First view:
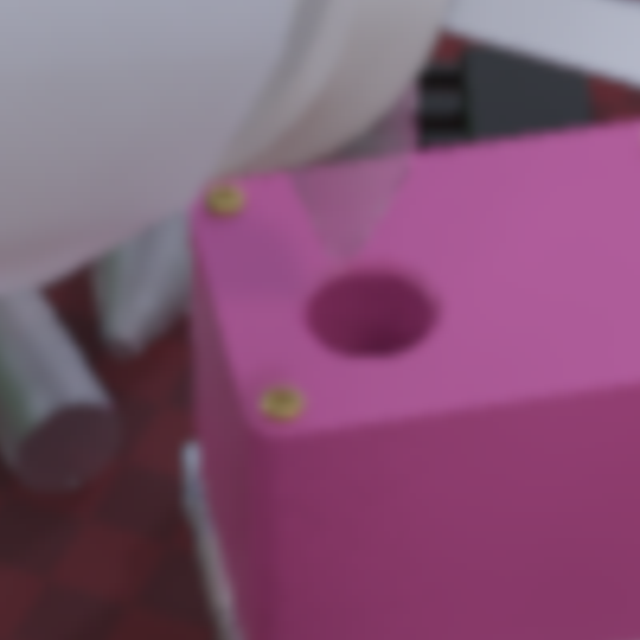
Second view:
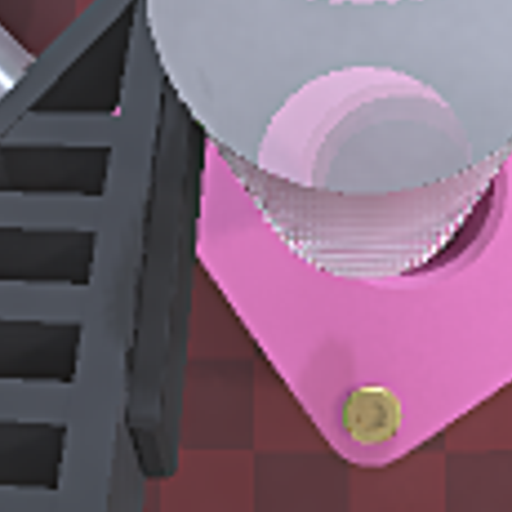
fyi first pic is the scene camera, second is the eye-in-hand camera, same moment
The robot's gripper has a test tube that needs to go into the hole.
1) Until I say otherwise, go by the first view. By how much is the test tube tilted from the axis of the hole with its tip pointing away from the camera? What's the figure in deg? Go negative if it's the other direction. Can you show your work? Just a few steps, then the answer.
If it were straight, the test tube would be seen about 48° from end-on
It's seen about 53° from end-on
Its top leans 53 - 48 = 5° further from the camera, so its tip points nearer to the camera
Final answer: -5

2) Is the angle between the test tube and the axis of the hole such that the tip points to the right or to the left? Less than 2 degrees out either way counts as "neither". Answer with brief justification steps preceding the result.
Tip at [341, 250]
10 mm back along its center line: [344, 195]
If it were straight, that would be at [341, 199]
The difference has a component of 3.6 px to the right
At about 6.89 px/mm, that's 3.6 / 6.89 = 0.5 mm
Its top leans asin(0.5 / 10) = 3° that way, so its tip points to the left
Final answer: Left

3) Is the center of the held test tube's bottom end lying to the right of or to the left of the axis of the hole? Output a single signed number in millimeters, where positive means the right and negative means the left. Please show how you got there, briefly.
Tip at [341, 250], hole at [368, 308]
Gap along the axis ≈ 11.2 mm
Pushed straight in, it lands at [342, 306]
Its miss has a component of 26.6 px to the left
Scale that way ≈ 6.76 px/mm
Offset = 26.6 / 6.76 = 3.9 mm
Final answer: -3.9

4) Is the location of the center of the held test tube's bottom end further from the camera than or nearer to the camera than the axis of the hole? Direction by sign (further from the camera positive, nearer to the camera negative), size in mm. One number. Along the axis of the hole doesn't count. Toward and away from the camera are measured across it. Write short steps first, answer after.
Tip at [341, 250], hole at [368, 308]
Gap along the axis ≈ 11.2 mm
Pushed straight in, it lands at [342, 306]
Its miss has a component of 1.5 px further from the camera
Scale that way ≈ 4.6 px/mm
Offset = 1.5 / 4.6 = 0.3 mm
Final answer: 0.3
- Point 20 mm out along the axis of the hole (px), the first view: [368, 206]
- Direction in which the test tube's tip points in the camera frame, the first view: [-0.05, 0.82, 0.56]
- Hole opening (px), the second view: [402, 184]
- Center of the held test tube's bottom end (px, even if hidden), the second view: [365, 194]
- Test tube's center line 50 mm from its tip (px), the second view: [365, 102]
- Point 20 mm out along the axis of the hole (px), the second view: [404, 178]
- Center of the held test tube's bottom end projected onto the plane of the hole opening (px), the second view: [366, 196]

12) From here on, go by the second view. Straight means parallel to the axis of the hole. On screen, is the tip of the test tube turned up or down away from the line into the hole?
down

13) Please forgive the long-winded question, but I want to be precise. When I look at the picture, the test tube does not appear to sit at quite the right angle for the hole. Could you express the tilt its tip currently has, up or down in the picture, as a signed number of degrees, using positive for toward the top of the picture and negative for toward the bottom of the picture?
-5°
